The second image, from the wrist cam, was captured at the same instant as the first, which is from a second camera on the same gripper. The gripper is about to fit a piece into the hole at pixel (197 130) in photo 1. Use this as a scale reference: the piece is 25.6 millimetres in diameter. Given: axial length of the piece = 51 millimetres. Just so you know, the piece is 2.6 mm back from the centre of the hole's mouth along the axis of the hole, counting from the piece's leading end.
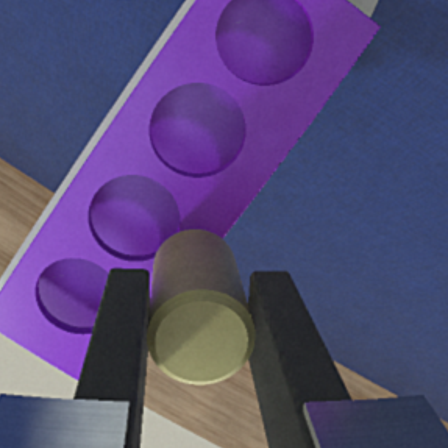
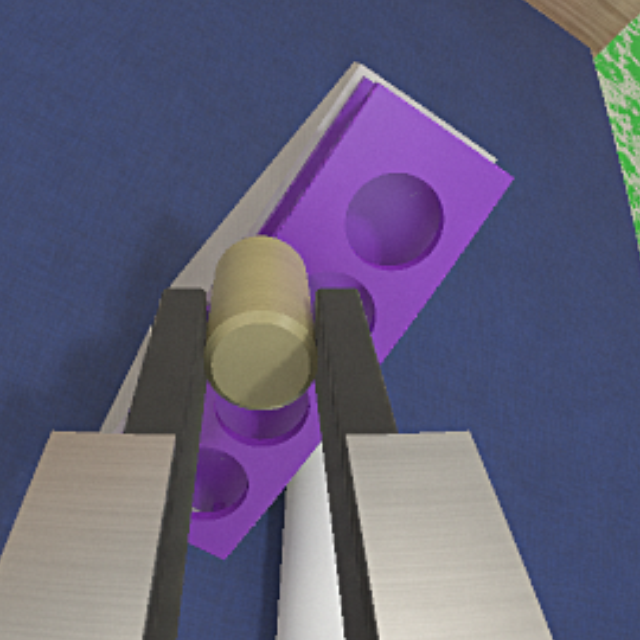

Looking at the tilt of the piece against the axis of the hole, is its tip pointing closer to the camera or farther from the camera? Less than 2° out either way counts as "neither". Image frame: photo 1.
farther

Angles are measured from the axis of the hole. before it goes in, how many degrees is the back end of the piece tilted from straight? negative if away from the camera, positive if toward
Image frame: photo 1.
+4°

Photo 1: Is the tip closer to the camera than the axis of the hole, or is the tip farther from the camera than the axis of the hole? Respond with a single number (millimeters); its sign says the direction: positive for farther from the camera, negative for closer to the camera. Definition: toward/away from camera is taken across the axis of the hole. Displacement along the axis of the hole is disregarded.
42

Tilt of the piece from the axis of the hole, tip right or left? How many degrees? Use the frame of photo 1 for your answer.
left, 2°
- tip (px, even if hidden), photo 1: (194, 266)
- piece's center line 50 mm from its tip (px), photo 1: (201, 341)
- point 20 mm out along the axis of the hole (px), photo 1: (197, 146)
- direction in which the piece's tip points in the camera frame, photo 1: [0.01, -0.17, 0.99]
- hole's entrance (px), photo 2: (262, 406)
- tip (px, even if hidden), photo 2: (260, 276)
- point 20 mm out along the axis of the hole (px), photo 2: (265, 440)
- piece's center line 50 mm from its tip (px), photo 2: (260, 364)
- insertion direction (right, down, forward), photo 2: [-0.03, -0.21, 0.98]
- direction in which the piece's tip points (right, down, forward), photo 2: [0.00, -0.28, 0.96]
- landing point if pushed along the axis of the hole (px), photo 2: (260, 273)
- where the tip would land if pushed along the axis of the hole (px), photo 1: (194, 263)
